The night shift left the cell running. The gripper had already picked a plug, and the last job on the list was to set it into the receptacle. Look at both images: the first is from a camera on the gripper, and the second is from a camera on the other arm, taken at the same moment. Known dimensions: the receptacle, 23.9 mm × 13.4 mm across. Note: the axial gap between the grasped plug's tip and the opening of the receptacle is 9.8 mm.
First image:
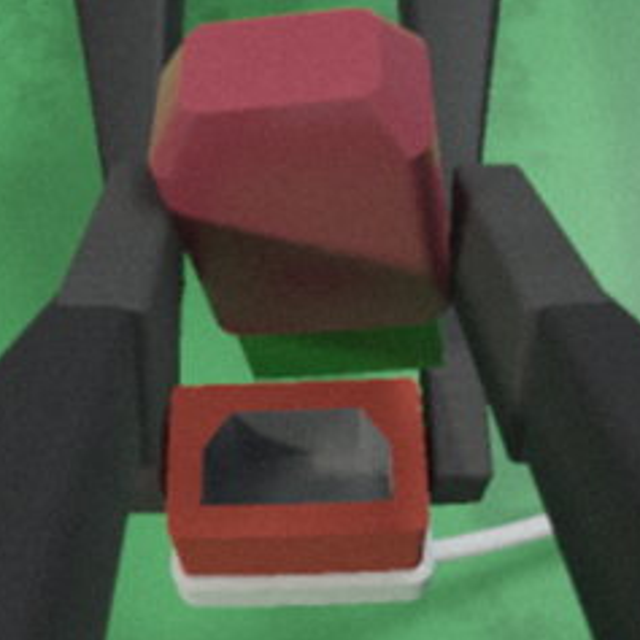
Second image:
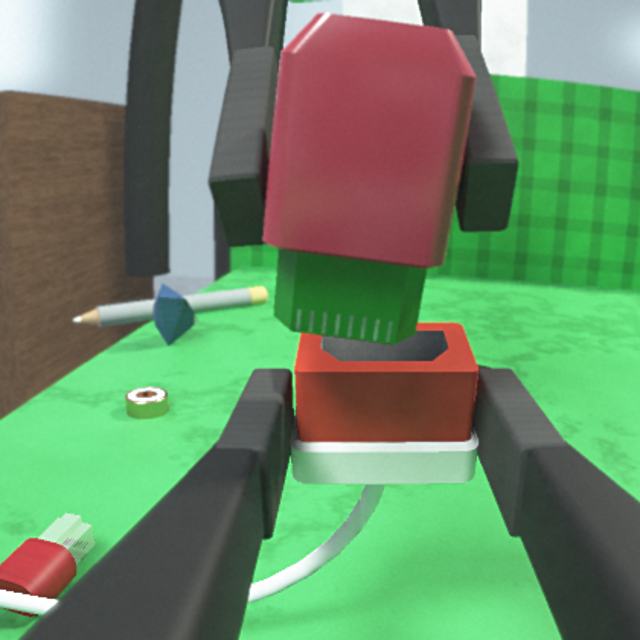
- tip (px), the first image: (348, 331)
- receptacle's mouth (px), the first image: (295, 456)
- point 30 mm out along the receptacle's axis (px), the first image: (282, 331)
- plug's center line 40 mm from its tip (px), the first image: (293, 114)
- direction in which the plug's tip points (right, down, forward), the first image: [0.16, 0.65, 0.74]
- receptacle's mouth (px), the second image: (384, 345)
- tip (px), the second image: (344, 322)
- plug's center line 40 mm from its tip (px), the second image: (377, 73)
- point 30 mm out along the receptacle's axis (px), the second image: (387, 185)
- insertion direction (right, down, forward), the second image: [0.00, 0.89, 0.45]
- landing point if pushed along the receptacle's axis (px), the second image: (345, 375)
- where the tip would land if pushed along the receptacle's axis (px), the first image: (349, 370)

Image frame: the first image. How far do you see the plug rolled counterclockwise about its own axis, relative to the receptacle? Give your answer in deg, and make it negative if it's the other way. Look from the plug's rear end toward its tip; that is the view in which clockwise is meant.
-2

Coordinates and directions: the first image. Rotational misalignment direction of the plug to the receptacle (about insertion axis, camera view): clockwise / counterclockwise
clockwise

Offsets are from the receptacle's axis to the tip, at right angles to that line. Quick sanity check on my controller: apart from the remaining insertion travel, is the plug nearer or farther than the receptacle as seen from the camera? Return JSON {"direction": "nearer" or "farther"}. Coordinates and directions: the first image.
{"direction": "farther"}

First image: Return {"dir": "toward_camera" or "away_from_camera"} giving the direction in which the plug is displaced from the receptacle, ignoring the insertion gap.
{"dir": "away_from_camera"}

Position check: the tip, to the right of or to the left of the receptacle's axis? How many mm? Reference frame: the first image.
right, 7.5 mm

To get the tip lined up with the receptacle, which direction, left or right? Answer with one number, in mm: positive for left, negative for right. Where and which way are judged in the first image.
7.5

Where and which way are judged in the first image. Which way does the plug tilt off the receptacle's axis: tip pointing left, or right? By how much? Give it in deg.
right, 7 degrees

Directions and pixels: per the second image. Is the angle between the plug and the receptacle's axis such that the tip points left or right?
left

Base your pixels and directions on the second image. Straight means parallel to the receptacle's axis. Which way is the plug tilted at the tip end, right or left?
Left
